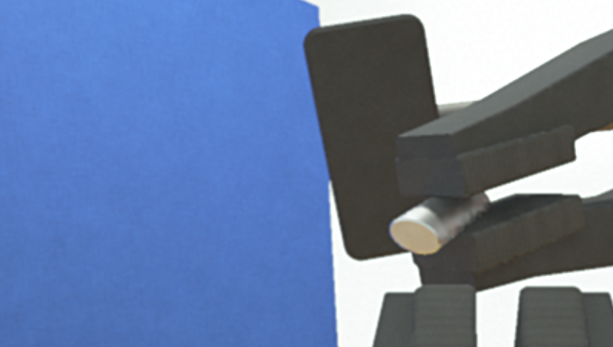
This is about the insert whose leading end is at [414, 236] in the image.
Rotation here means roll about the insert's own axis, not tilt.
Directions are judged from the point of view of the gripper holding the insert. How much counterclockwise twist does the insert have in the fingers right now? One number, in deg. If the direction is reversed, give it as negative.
24

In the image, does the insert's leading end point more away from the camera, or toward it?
Toward

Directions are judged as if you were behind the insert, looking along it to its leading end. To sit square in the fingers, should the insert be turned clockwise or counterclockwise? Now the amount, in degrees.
Clockwise, 24°
